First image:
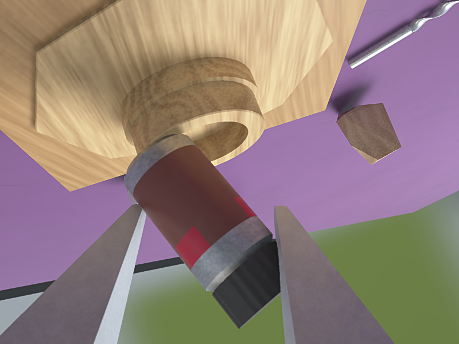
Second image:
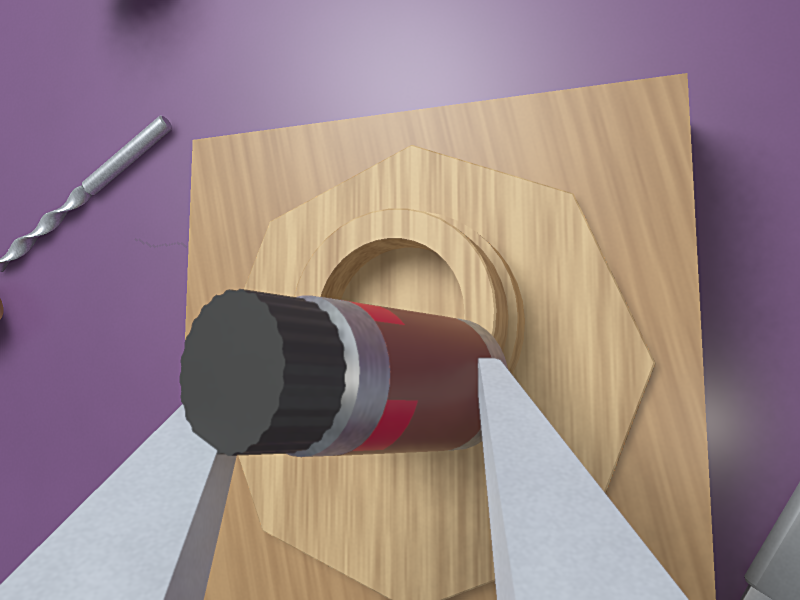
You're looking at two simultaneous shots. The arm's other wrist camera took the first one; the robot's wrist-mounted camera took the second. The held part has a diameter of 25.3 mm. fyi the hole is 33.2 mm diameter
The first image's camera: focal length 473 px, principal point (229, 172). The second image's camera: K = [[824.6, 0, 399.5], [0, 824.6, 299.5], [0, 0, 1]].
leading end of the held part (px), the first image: (154, 158)
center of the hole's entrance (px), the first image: (203, 146)
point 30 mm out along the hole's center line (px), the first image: (231, 225)
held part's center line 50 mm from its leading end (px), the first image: (257, 283)
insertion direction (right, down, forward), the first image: [-0.32, -0.89, 0.32]
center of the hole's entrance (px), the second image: (388, 314)
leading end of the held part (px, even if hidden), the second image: (460, 384)
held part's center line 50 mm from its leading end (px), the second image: (262, 373)
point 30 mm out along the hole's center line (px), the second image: (328, 294)
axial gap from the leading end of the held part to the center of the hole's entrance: 5.1 mm
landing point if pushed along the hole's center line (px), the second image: (466, 385)
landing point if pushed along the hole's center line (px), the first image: (150, 144)

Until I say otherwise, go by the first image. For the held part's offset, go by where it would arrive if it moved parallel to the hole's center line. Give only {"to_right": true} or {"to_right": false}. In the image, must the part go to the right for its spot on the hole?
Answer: {"to_right": true}

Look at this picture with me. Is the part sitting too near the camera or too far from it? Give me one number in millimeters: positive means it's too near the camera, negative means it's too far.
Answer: +15.2 mm

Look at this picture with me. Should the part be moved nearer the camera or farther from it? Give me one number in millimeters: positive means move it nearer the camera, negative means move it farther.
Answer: -15.2 mm

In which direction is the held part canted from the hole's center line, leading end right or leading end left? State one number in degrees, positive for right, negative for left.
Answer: -20

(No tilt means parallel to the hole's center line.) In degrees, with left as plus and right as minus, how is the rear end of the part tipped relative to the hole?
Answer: -20°
